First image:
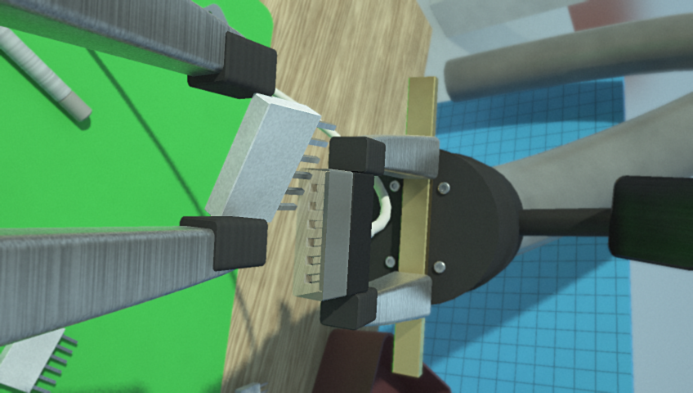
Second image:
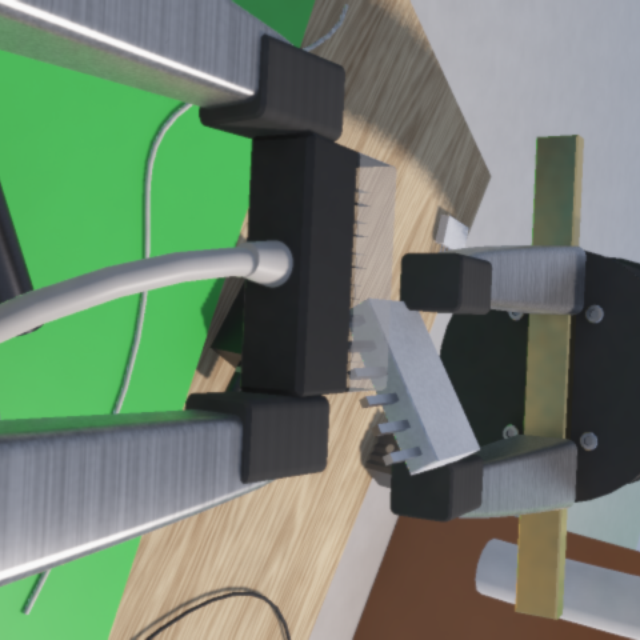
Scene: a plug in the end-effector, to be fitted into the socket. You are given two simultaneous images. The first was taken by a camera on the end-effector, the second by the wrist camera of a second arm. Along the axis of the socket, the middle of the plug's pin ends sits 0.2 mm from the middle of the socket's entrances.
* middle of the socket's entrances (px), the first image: (310, 233)
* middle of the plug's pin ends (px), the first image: (313, 168)
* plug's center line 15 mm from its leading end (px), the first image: (276, 163)
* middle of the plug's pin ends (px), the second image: (358, 388)
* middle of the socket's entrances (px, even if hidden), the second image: (362, 277)
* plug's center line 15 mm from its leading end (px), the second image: (401, 384)
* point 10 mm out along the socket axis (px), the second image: (392, 281)
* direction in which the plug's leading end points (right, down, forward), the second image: [-0.41, -0.02, -0.91]
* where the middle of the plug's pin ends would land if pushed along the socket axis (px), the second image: (357, 388)
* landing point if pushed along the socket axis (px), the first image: (314, 168)
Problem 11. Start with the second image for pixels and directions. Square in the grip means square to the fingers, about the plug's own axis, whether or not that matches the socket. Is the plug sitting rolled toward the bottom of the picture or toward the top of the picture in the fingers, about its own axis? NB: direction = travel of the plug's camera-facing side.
up
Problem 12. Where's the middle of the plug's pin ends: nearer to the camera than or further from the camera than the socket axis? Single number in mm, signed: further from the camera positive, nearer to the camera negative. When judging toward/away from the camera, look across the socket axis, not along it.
0.2
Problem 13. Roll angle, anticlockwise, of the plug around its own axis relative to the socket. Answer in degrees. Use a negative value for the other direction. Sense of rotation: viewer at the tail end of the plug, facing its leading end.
-29.0
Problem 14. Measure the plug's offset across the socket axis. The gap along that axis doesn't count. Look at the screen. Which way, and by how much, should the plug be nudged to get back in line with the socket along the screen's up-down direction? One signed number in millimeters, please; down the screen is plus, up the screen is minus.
-18.2 mm
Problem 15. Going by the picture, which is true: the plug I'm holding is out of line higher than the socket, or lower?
lower
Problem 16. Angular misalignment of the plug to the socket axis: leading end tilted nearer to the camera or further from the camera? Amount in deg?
0.1° nearer
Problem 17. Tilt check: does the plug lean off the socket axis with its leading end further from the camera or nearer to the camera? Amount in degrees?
0.1° nearer
